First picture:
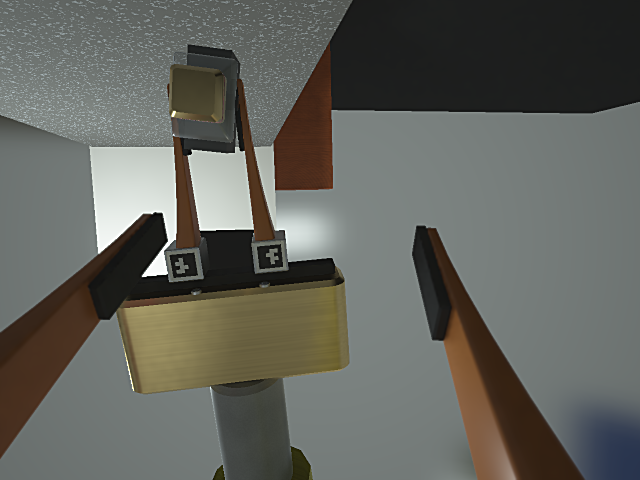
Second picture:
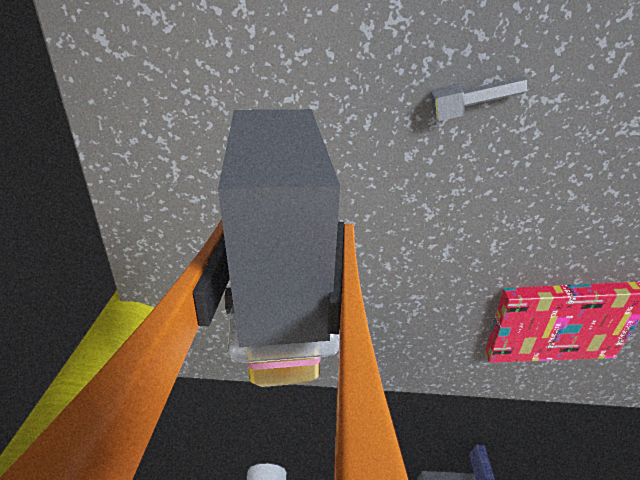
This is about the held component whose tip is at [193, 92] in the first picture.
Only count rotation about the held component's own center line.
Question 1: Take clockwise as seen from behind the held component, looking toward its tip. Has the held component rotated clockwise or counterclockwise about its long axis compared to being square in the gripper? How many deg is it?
Counterclockwise, 11°
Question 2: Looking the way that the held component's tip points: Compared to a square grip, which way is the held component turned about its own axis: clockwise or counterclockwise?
Counterclockwise
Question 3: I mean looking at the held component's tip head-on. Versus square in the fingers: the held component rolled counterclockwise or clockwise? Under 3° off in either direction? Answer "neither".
Clockwise
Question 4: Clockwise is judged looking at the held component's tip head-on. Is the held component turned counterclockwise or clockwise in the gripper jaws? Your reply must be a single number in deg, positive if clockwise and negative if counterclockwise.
11
